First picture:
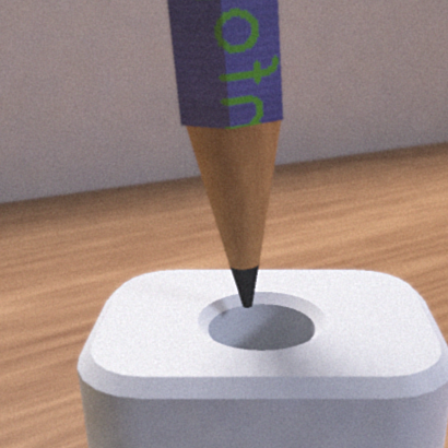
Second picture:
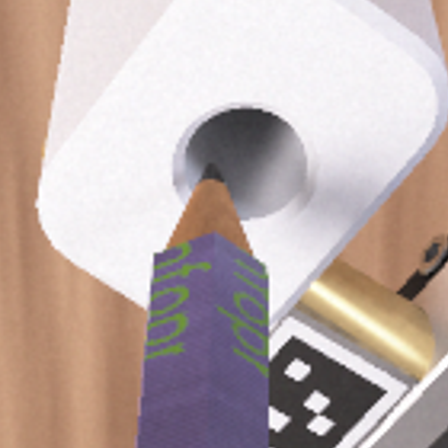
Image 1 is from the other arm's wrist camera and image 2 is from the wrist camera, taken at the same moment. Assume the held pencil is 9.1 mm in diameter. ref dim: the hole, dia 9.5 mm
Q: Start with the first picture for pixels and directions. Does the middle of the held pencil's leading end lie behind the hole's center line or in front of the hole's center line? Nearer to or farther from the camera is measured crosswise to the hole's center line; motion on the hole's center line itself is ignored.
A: Behind
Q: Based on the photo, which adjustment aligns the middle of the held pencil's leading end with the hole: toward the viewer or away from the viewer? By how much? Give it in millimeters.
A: 2 mm toward
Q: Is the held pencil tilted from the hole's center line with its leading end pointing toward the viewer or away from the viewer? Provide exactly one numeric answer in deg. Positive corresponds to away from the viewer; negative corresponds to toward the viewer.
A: 1
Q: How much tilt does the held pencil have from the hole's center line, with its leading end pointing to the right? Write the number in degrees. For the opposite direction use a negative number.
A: 3
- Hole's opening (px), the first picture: (261, 318)
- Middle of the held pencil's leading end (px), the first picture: (247, 305)
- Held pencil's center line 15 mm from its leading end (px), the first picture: (235, 140)
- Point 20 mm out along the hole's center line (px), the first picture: (261, 80)
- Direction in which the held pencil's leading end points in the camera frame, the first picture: [0.06, 0.90, 0.44]
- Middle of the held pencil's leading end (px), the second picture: (212, 167)
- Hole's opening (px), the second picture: (245, 170)
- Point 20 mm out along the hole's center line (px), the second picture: (249, 300)
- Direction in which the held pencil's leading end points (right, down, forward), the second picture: [0.03, -0.60, 0.80]
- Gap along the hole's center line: 0 mm
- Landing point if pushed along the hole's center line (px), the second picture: (212, 166)
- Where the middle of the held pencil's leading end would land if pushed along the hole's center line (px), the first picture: (247, 307)
